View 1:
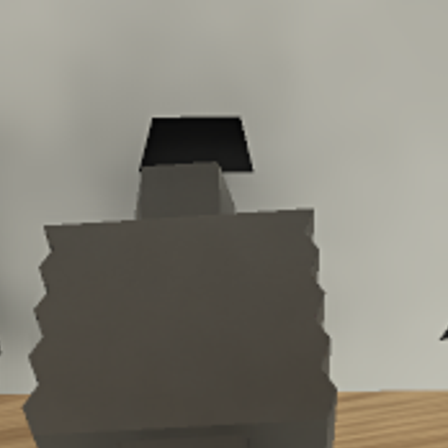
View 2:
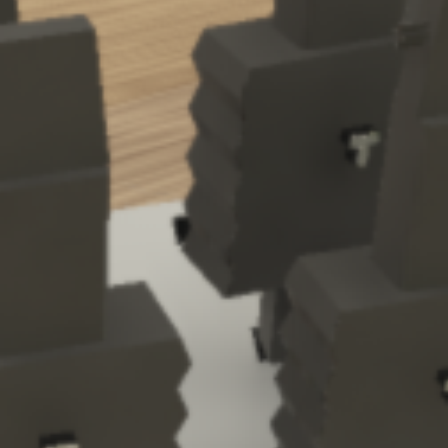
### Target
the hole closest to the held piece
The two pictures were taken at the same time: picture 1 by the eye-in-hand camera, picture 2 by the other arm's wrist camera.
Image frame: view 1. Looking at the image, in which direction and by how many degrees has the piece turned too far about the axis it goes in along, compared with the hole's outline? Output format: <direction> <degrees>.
counterclockwise 4.8
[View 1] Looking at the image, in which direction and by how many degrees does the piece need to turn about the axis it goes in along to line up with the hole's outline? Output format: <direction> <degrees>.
clockwise 4.8
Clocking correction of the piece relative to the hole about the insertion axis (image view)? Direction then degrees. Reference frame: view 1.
CW 4.8 deg
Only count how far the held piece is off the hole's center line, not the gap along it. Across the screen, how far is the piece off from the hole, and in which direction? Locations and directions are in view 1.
2.0 mm to the left
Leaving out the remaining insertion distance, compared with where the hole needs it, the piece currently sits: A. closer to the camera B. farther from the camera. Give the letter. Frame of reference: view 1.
B
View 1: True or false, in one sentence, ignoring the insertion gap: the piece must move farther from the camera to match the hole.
False, it must not move farther from the camera.
